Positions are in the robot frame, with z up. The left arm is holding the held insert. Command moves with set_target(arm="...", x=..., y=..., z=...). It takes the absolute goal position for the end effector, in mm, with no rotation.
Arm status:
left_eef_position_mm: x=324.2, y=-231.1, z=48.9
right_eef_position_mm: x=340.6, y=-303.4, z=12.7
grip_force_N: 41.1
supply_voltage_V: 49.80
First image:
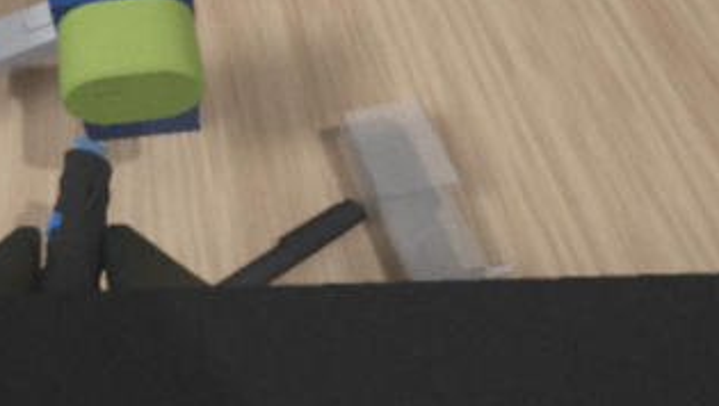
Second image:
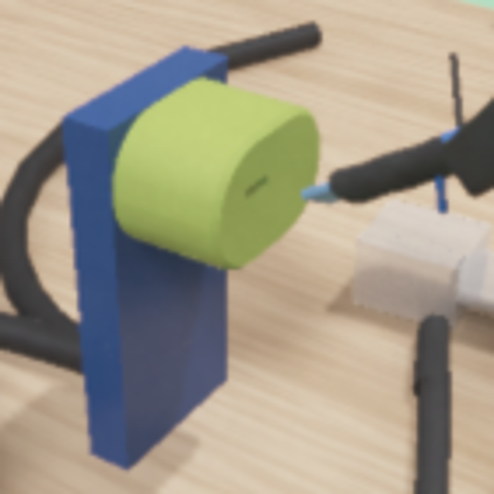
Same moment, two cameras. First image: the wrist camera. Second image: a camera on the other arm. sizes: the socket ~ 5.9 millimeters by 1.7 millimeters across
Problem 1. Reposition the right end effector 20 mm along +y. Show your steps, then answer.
Now at x=340.6, y=-303.4, z=12.7
Move by x=0.0, y=20.0, z=0.0
x: 340.6 + 0.0 = 340.6
y: -303.4 + 20.0 = -283.4
z: 12.7 + 0.0 = 12.7
Final answer: set_target(arm="right", x=340.6, y=-283.4, z=12.7)
